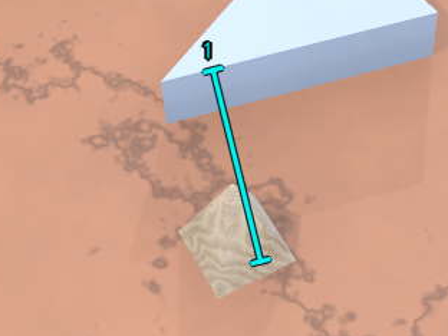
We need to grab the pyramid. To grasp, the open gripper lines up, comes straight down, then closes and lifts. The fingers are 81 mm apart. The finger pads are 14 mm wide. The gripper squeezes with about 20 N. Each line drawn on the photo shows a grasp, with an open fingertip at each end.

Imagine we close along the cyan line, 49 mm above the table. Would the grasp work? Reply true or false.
false
